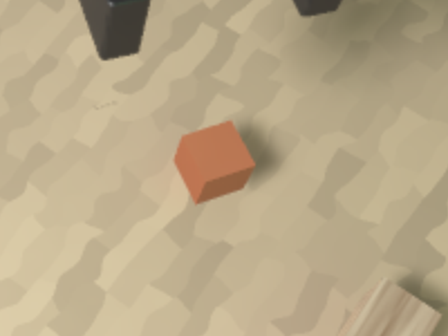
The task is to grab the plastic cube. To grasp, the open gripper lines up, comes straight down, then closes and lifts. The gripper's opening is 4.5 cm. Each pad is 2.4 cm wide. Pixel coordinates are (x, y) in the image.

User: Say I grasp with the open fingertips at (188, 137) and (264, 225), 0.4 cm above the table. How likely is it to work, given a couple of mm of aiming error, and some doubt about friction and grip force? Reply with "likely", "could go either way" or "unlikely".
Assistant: likely
